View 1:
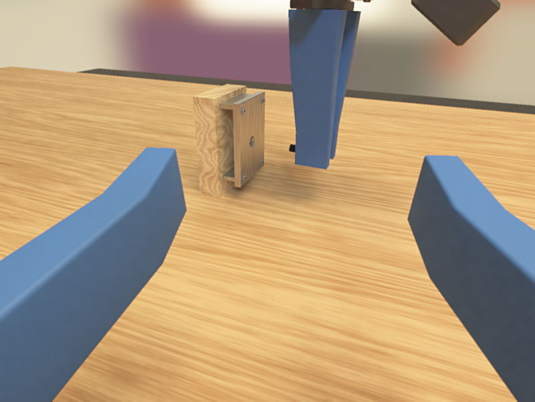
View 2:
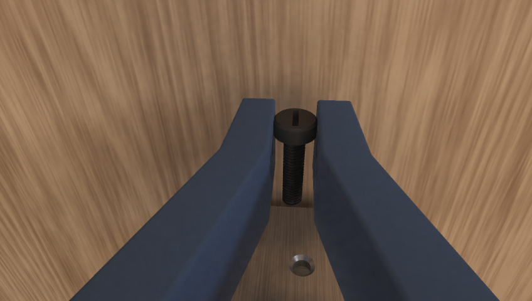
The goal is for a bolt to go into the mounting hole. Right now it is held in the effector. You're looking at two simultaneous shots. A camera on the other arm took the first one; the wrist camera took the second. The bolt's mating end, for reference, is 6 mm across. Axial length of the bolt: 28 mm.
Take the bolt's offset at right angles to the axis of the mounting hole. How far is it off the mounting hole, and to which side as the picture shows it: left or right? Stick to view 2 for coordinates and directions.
4 mm to the left
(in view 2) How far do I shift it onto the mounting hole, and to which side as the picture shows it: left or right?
4 mm to the right
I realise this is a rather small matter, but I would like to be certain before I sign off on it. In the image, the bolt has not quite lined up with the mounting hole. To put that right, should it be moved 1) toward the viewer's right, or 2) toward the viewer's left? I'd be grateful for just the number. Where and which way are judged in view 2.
1
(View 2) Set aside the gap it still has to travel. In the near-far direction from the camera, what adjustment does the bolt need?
Move it nearer the camera.
